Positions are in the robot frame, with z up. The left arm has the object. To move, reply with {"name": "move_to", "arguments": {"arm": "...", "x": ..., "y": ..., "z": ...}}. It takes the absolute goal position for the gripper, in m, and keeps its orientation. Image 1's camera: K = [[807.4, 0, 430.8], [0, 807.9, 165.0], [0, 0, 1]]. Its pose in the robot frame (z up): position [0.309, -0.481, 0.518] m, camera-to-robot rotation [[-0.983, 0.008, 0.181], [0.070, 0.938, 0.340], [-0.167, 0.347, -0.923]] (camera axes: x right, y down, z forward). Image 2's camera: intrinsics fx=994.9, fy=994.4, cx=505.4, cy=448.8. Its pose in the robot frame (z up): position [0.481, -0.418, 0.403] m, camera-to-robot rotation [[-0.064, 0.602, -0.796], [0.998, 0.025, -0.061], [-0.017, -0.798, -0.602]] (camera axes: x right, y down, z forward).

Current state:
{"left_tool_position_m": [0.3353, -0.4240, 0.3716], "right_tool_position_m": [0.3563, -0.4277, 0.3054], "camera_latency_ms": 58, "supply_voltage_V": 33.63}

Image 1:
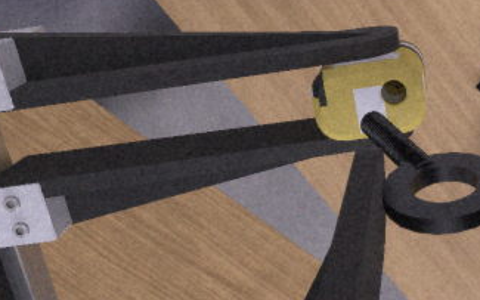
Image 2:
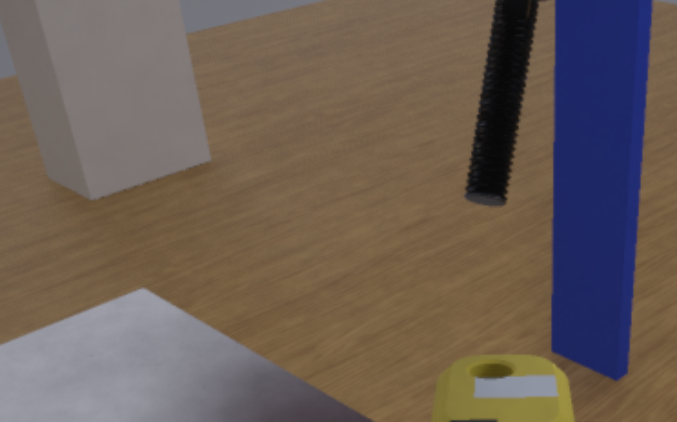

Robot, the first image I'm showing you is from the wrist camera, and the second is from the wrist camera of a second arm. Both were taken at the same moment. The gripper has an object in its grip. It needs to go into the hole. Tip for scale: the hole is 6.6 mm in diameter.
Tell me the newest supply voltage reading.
33.63 V

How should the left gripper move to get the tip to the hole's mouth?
{"name": "move_to", "arguments": {"arm": "left", "x": 0.3360, "y": -0.4238, "z": 0.3454}}
